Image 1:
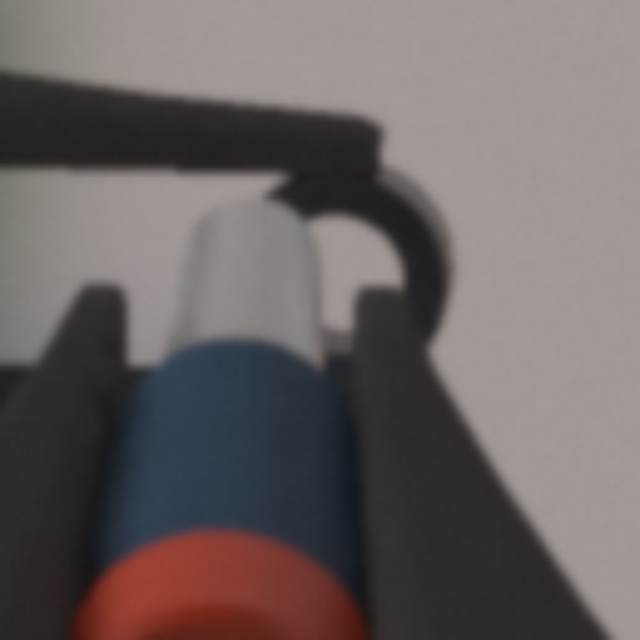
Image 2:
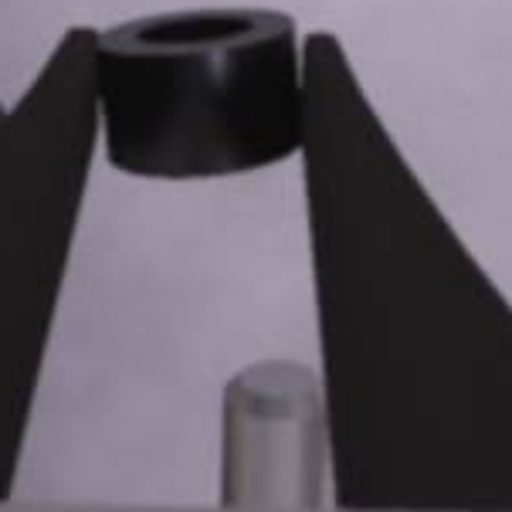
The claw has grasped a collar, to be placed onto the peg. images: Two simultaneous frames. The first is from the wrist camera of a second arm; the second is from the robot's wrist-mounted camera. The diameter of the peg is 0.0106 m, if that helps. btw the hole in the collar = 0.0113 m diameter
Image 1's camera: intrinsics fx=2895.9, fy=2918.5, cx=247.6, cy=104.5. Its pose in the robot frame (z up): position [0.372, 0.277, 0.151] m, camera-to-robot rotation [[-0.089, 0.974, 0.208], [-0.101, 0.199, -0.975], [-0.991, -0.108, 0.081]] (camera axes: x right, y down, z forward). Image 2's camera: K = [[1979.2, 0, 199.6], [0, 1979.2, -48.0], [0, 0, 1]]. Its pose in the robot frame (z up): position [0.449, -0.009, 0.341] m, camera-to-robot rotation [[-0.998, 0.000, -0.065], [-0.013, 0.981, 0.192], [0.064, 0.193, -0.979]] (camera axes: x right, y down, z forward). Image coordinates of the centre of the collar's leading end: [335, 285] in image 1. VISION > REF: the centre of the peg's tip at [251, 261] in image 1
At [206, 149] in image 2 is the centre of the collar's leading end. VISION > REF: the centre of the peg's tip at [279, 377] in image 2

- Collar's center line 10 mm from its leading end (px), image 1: [345, 267]
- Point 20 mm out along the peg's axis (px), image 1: [256, 197]
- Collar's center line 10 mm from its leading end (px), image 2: [196, 47]
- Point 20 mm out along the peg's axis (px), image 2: [285, 180]
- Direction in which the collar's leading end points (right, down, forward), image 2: [0.10, 0.98, 0.17]
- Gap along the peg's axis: 20 mm
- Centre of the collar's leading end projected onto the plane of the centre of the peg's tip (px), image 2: [202, 343]
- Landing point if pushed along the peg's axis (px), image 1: [337, 357]
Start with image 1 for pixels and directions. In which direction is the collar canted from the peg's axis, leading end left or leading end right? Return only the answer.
Left
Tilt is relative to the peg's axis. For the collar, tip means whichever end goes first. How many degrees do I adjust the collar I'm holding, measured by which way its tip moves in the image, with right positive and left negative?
6°
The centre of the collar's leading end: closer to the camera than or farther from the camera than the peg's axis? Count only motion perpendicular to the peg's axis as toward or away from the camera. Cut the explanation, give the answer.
Farther
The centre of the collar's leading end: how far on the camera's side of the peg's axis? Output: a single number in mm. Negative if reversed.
-7
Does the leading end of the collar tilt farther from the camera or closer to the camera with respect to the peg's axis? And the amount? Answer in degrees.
Closer, 7 degrees
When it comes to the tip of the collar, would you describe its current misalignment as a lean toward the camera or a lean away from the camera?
Toward
